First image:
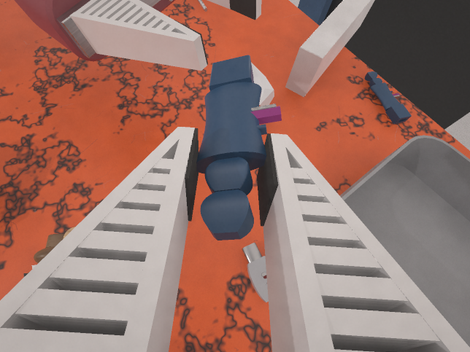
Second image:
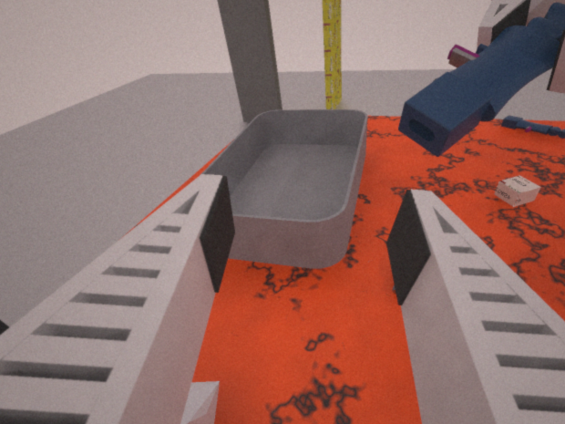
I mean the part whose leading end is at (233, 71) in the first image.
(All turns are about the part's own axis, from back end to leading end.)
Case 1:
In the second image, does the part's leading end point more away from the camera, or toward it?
Toward

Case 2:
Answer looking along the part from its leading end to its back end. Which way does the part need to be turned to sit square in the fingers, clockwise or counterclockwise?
Counterclockwise

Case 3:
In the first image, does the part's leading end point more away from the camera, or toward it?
Away
